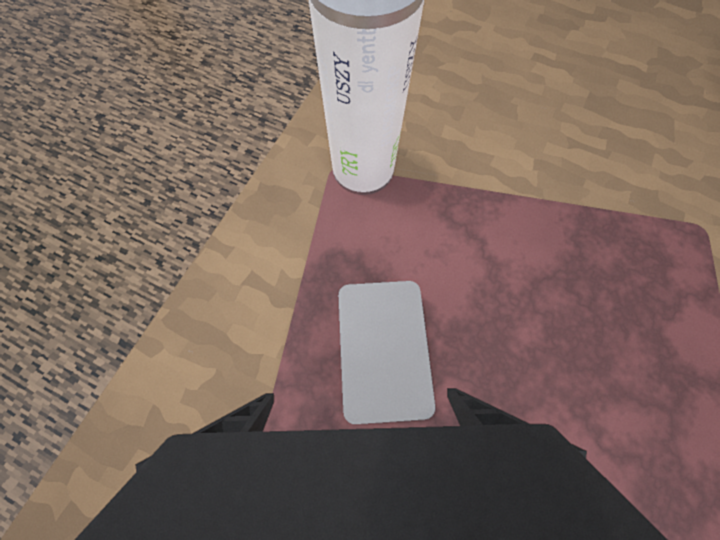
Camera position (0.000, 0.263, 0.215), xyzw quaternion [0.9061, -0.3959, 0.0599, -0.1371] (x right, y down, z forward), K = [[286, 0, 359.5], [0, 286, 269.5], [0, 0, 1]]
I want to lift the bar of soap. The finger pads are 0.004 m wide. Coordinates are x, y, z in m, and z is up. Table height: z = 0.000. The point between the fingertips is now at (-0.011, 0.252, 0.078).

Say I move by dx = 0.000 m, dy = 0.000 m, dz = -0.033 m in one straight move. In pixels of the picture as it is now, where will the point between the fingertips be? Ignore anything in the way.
(360, 387)

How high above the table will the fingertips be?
0.045 m

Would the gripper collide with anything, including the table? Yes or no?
No

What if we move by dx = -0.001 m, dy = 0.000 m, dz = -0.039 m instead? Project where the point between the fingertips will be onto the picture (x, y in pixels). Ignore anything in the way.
(359, 388)

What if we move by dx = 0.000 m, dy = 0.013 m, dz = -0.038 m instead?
(344, 370)

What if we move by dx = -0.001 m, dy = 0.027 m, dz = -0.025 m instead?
(323, 353)

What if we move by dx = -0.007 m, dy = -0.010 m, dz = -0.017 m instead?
(365, 416)

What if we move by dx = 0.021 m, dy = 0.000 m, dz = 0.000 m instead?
(391, 358)

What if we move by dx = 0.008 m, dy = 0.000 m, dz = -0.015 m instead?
(371, 378)

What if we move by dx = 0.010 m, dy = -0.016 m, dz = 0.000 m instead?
(402, 403)
